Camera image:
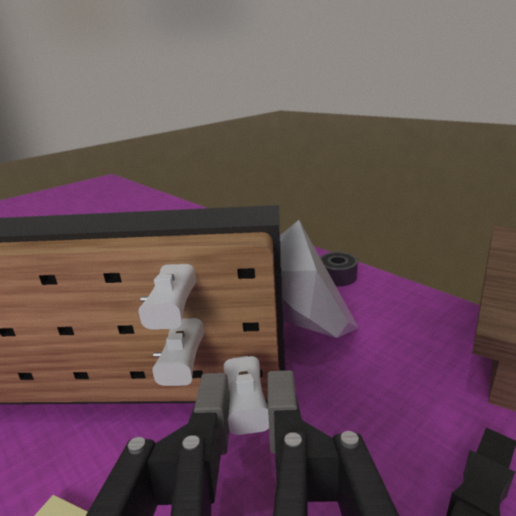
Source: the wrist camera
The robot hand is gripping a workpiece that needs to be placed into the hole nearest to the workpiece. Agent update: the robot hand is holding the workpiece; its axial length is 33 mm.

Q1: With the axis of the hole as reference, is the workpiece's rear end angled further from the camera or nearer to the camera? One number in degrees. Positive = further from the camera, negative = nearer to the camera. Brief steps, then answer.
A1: Tip at (240, 360)
30 mm back along its center line: (248, 414)
If it were straight, that would be at (233, 420)
The difference has a component of 6.5 px nearer to the camera
At about 2.1 px/mm, that's 6.5 / 2.1 = 3.1 mm
Its rear end leans asin(3.1 / 30) = 6° that way, so its tip points further from the camera
Answer: -6
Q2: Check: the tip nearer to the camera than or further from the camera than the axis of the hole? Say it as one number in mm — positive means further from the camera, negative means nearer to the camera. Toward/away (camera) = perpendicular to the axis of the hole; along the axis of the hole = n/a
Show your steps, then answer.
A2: Tip at (240, 360), hole at (250, 327)
Gap along the axis ≈ 12.0 mm
Pushed straight in, it lands at (243, 341)
Its miss has a component of 15.7 px further from the camera
Scale that way ≈ 1.89 px/mm
Offset = 15.7 / 1.89 = 8.3 mm
Answer: 8.3
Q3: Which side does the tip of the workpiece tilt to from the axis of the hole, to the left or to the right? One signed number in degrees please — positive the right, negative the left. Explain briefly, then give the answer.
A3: Tip at (240, 360)
30 mm back along its center line: (248, 414)
If it were straight, that would be at (233, 420)
The difference has a component of 14.5 px to the right
At about 2.96 px/mm, that's 14.5 / 2.96 = 4.9 mm
Its rear end leans asin(4.9 / 30) = 9° that way, so its tip points to the left
Answer: -9
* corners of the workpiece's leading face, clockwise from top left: (232, 357), (247, 355), (248, 363), (233, 365)
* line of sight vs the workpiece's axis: 36°
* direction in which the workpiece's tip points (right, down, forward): [-0.12, -0.38, 0.92]
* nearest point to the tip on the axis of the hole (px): (249, 345)
